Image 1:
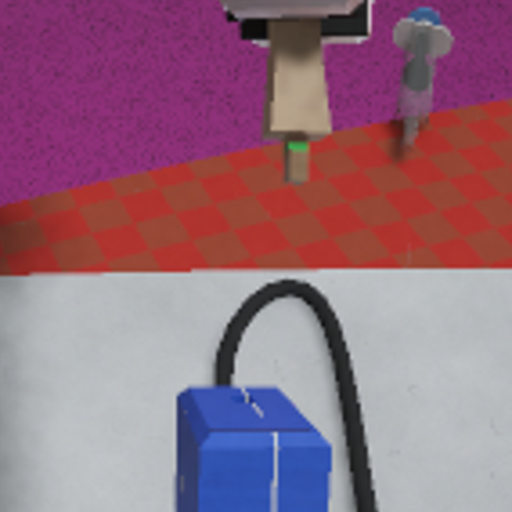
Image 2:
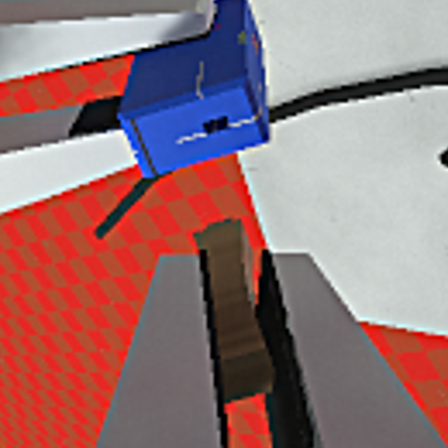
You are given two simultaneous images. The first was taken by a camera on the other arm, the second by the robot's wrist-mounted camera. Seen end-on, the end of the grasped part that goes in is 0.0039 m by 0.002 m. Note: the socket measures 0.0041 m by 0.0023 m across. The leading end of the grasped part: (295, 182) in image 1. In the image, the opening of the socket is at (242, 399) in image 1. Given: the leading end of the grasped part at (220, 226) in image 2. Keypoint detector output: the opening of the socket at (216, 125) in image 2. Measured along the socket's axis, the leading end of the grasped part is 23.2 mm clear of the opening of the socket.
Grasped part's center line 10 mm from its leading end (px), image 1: (294, 88)
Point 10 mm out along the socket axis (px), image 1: (245, 306)
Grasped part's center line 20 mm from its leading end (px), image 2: (233, 308)
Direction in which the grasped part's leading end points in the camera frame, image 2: [-0.02, -0.30, 0.95]
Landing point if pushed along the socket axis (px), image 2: (222, 151)
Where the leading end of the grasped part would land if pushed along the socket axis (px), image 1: (288, 400)

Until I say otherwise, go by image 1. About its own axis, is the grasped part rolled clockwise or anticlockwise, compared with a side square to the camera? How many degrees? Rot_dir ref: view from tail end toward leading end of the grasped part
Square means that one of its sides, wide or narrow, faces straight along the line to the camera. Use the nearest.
Unclear from this view: probably between 19.0° clockwise and 27.0° anticlockwise. A closer look or another angle would help.

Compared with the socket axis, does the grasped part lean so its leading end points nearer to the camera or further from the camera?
Nearer

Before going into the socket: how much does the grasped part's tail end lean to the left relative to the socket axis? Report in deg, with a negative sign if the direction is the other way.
0.9

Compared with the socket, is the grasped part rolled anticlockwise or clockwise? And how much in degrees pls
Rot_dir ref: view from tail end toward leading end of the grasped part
Hard to tell from this view: probably between 27.0° clockwise and 7.0° anticlockwise. I'd look again from closer, or from another side.

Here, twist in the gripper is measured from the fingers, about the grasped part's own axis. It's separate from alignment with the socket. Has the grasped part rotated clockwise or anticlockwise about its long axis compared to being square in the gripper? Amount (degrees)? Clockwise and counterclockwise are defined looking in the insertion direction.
Hard to tell from this view: somewhere between 9.0° anticlockwise and 43.0° anticlockwise. A closer look or another angle would help.

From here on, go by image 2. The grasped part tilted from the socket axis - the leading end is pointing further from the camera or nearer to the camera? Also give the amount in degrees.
1.8° further

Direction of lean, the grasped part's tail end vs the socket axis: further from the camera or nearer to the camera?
Nearer
